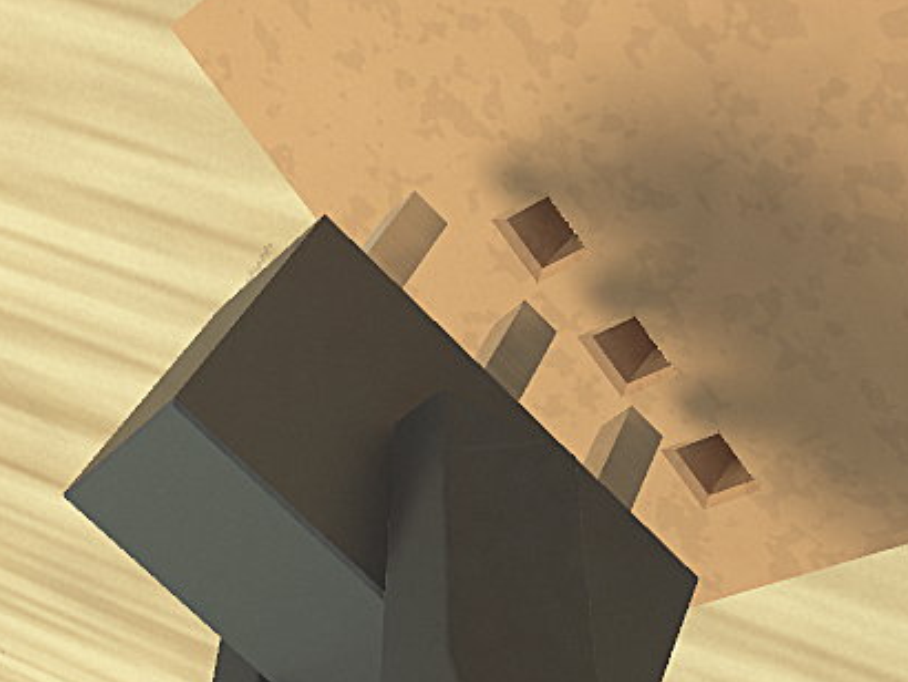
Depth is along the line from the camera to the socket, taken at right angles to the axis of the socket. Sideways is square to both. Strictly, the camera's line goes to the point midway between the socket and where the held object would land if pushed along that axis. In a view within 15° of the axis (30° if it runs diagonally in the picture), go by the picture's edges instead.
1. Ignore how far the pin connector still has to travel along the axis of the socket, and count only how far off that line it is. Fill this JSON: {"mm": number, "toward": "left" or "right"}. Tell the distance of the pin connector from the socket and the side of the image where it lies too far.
{"mm": 8, "toward": "left"}
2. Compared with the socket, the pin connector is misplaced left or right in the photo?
Left
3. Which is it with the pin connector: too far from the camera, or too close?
Too close to the camera, 1 mm.
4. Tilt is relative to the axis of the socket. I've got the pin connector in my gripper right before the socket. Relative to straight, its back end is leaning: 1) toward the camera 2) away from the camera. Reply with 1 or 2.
1
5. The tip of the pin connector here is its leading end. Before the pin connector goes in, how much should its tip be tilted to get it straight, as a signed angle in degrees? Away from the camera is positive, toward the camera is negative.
-7°
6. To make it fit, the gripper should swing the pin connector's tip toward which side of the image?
Right
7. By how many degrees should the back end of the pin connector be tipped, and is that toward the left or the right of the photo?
7°, toward the left.
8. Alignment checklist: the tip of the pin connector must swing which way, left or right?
right
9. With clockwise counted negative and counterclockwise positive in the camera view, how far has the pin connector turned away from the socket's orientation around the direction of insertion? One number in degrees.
+7°
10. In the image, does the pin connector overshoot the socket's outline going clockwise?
No.
